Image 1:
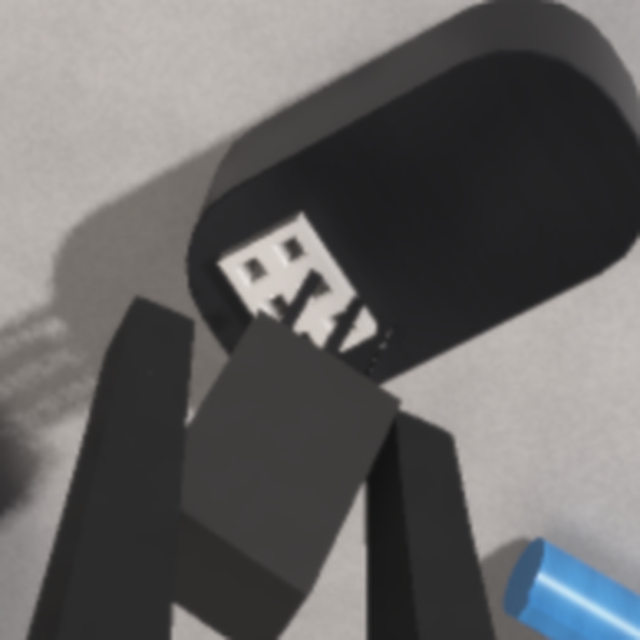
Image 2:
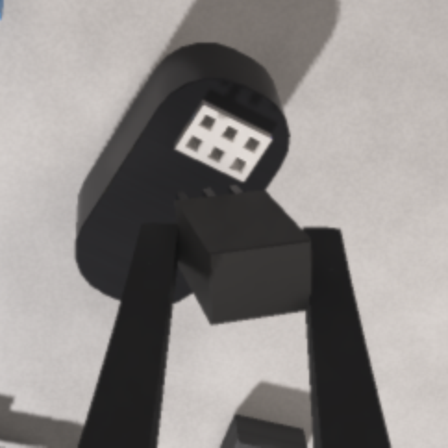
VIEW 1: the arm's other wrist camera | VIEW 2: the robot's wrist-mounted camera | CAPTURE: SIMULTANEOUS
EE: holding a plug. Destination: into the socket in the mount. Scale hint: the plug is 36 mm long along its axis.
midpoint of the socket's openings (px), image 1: [296, 298]
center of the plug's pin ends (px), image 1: [346, 319]
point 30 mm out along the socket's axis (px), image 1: [254, 459]
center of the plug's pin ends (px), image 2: [206, 206]
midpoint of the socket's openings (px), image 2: [223, 144]
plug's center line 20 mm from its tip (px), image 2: [234, 244]
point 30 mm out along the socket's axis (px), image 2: [242, 235]
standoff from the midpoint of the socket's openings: 10.7 mm
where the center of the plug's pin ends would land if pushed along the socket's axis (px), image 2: [202, 175]
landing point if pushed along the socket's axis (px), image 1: [356, 268]

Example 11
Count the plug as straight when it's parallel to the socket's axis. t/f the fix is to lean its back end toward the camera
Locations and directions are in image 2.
false

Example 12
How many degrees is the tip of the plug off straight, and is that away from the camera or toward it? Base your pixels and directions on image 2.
12.8°, away from the camera

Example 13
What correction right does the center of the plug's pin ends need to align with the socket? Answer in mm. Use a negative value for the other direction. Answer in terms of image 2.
5.2

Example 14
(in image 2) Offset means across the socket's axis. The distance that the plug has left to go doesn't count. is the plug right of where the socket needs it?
no

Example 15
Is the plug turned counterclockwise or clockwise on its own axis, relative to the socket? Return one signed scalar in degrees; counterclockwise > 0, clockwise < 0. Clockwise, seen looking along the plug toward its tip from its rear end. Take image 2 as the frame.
30.5

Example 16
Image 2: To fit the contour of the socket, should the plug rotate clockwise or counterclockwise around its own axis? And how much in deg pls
30.5° clockwise

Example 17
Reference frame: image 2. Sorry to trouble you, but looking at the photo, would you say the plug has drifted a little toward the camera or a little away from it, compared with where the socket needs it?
away

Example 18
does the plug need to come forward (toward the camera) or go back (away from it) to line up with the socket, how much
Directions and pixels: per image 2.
forward, 5.8 mm

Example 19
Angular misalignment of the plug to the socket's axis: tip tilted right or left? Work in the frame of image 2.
left

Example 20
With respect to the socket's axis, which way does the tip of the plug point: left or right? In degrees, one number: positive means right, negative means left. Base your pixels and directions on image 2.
-10.6

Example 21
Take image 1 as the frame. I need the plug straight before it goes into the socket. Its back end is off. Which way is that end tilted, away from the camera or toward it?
Away from the camera.
